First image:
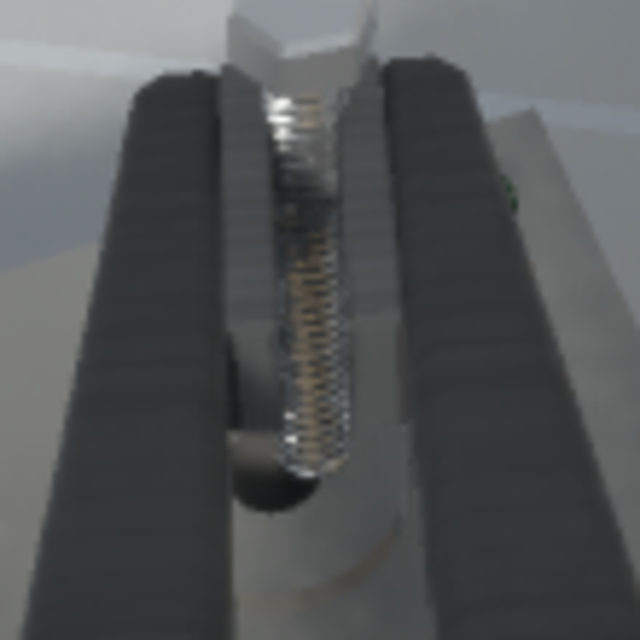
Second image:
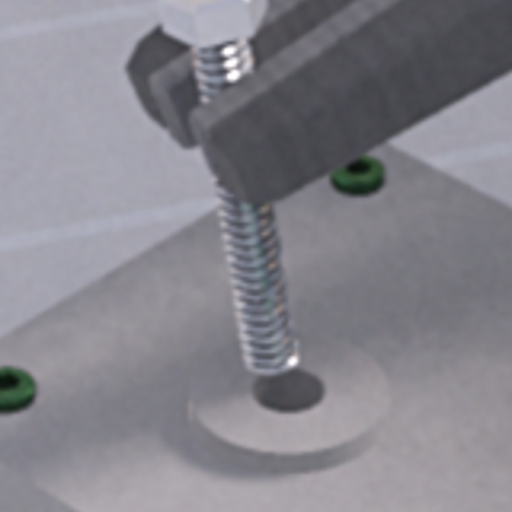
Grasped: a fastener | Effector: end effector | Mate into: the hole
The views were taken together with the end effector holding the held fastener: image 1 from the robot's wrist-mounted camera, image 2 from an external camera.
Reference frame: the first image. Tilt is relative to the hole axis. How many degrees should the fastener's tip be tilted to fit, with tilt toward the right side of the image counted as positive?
3.4°
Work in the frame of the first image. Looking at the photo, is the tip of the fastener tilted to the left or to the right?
To the left.
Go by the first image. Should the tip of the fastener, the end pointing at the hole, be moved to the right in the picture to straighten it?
Yes
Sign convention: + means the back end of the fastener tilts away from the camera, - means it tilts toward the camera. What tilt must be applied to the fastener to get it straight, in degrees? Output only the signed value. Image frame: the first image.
-6.0
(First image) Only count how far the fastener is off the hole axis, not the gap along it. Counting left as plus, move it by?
2.2 mm
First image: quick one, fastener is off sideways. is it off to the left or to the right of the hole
to the right
